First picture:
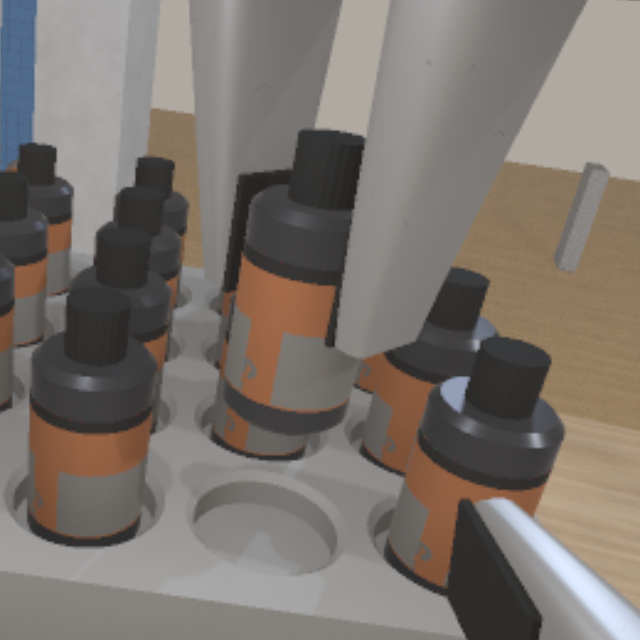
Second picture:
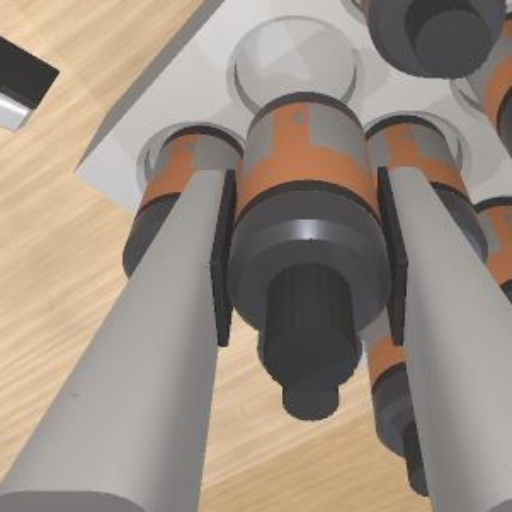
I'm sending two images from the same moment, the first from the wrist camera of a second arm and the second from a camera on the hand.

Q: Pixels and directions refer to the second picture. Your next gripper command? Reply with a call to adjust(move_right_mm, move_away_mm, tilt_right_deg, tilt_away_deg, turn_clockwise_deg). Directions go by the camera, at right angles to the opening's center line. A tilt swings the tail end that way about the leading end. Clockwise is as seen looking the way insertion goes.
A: adjust(-2.4, -0.9, 0, 0, 0)
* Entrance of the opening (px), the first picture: (266, 518)
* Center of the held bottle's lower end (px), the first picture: (282, 406)
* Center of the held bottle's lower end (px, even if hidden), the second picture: (305, 139)
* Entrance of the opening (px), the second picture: (295, 80)
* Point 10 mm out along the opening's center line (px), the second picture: (295, 97)
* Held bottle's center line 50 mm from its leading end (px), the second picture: (309, 316)
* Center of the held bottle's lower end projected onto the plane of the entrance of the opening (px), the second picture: (304, 83)
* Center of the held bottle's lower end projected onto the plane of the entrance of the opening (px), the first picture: (261, 511)
